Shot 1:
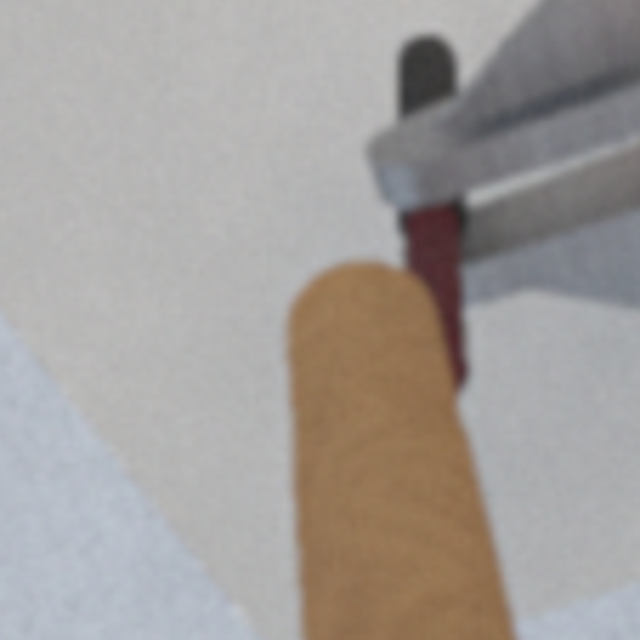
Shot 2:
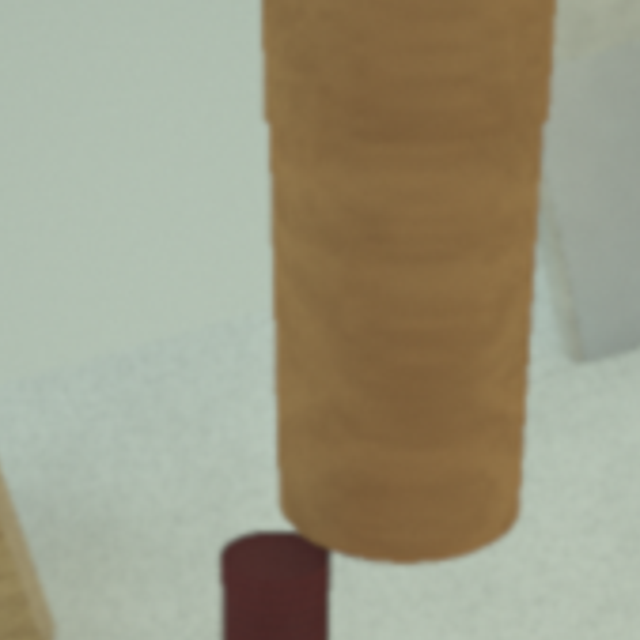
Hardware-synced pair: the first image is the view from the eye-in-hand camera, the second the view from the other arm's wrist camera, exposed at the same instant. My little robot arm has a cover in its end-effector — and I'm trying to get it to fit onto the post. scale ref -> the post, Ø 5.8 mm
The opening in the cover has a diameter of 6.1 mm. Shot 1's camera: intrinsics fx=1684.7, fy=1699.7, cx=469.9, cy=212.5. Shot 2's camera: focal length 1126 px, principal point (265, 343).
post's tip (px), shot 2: (275, 553)
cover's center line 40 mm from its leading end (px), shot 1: (404, 607)
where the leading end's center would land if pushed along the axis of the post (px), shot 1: (362, 323)
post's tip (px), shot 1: (437, 374)
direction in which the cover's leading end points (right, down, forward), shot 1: [-0.13, -0.41, 0.90]
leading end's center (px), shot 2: (397, 502)
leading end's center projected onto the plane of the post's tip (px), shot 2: (397, 515)

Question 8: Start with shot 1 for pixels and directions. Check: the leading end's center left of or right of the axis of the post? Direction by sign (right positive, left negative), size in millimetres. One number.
-7

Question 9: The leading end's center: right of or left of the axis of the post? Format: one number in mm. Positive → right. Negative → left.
-7
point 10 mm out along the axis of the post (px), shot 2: (276, 373)

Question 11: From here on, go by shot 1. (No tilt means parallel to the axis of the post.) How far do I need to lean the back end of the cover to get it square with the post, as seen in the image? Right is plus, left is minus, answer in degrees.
-5°

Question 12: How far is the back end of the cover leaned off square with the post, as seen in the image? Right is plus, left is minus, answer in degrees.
5°
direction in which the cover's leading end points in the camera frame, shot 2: [0.03, 0.93, 0.36]
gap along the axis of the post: 1 mm
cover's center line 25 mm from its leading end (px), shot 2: (405, 52)
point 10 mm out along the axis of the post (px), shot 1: (439, 433)

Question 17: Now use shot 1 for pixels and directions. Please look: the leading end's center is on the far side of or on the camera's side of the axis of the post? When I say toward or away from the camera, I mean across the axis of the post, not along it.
camera's side

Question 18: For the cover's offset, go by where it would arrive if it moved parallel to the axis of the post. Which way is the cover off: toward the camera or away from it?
Toward the camera, 5 mm.
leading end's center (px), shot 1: (361, 327)
